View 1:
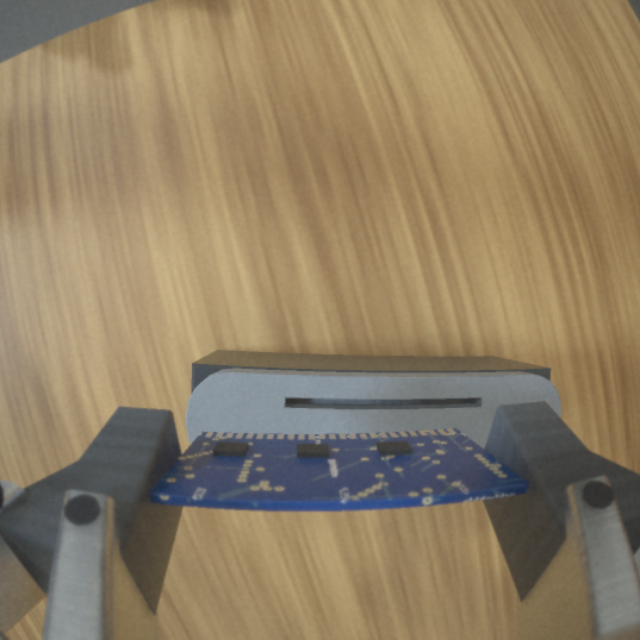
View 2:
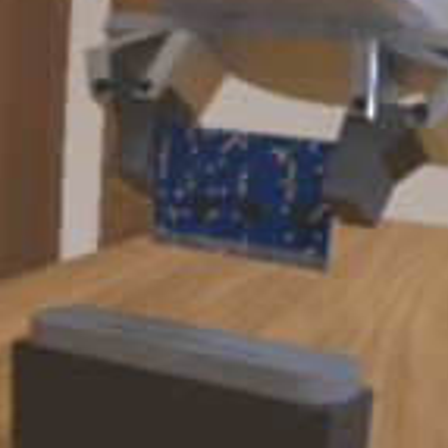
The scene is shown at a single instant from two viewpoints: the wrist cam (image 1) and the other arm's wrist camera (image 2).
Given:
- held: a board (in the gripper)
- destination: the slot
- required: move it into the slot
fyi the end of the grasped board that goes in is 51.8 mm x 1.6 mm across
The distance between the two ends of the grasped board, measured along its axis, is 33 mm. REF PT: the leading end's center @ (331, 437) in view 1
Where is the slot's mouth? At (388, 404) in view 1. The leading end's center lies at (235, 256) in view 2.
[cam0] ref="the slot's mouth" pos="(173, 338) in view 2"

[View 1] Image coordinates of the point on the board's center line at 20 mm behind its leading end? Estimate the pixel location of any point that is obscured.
(338, 472)
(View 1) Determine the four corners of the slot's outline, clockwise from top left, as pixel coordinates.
(285, 397), (482, 397), (482, 407), (285, 407)
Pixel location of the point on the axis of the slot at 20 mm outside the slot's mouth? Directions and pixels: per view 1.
(408, 423)
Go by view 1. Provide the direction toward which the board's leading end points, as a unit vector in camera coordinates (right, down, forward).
[0.00, 0.06, 1.00]
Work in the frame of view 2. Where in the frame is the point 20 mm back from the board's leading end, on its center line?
(241, 180)
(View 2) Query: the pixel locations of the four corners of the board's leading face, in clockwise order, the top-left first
(152, 243), (156, 242), (324, 271), (322, 271)
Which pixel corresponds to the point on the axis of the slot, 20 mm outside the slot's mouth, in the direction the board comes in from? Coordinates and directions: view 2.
(176, 266)
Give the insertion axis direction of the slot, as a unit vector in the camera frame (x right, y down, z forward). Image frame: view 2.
[-0.06, 0.94, 0.35]
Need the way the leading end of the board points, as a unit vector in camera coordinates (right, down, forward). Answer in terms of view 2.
[-0.09, 0.93, 0.36]
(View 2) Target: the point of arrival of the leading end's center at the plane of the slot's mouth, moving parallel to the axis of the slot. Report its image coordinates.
(229, 347)
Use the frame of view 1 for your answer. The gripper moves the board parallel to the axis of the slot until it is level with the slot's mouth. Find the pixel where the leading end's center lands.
(322, 410)
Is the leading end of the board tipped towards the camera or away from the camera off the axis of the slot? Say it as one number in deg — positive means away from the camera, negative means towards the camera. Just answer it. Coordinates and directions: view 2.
+0.9
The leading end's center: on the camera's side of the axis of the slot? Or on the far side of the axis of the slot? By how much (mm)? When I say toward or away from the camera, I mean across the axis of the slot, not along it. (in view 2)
7.7 mm to the camera's side
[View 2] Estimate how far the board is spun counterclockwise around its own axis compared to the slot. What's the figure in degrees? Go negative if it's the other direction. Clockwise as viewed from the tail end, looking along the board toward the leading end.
+2.2
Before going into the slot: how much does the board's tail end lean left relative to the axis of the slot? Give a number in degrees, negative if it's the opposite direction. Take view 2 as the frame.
-1.4
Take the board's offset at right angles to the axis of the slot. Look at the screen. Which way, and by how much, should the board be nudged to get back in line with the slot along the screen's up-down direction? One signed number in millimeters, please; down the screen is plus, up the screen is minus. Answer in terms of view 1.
-1.0 mm
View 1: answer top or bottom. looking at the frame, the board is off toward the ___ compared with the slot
bottom
